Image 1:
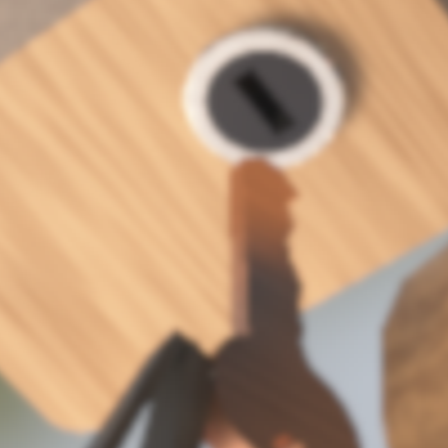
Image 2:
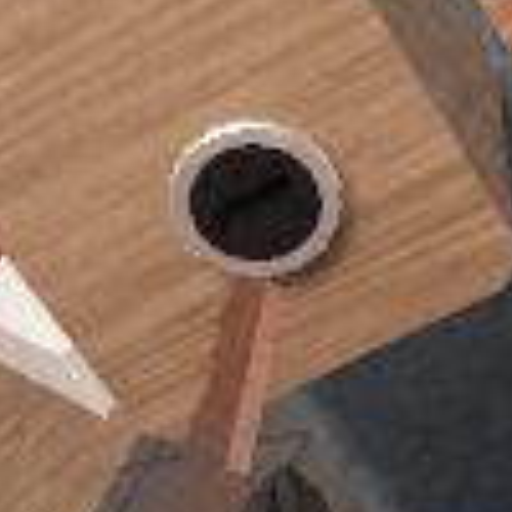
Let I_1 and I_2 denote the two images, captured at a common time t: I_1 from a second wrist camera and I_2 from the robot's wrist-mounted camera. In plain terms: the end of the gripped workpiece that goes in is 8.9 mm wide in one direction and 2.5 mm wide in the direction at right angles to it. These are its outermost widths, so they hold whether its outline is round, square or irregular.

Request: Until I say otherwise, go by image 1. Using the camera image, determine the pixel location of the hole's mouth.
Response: [264, 102]
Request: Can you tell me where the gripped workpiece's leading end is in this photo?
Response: [265, 169]
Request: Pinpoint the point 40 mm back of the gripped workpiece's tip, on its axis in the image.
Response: [278, 410]
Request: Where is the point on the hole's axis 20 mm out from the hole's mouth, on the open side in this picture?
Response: [254, 187]
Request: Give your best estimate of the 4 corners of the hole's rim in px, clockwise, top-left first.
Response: [230, 80], [252, 67], [297, 123], [276, 136]
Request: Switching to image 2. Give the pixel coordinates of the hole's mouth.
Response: [255, 203]
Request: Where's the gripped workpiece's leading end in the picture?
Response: [252, 291]
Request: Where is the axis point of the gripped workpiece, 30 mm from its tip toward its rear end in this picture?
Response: [207, 480]
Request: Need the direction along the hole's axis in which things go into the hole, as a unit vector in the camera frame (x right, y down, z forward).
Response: [-0.04, -0.61, 0.79]
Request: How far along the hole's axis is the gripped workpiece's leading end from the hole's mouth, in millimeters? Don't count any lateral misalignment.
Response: 17 mm
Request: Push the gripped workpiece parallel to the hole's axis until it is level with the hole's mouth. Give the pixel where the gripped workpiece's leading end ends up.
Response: [261, 212]
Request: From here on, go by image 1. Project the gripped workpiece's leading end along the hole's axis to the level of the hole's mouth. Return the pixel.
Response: [273, 96]
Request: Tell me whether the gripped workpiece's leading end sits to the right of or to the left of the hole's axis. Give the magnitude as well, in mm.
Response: Right, 1 mm
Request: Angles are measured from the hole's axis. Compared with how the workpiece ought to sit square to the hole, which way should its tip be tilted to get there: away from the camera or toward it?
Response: Away from the camera
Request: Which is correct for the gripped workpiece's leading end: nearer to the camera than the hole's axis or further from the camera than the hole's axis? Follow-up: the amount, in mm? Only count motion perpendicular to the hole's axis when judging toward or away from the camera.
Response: Nearer, 1 mm
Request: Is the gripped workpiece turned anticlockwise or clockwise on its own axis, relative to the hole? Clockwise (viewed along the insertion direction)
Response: Anticlockwise
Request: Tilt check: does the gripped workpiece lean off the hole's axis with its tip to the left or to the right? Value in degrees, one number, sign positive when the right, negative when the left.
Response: -5
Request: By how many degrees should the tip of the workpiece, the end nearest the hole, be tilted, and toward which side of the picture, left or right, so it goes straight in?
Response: 5° to the right
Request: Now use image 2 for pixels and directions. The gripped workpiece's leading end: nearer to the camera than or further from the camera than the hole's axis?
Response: Further
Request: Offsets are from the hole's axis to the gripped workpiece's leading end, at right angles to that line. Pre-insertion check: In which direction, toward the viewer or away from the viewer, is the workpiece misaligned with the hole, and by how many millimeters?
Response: Away from the viewer, 1 mm
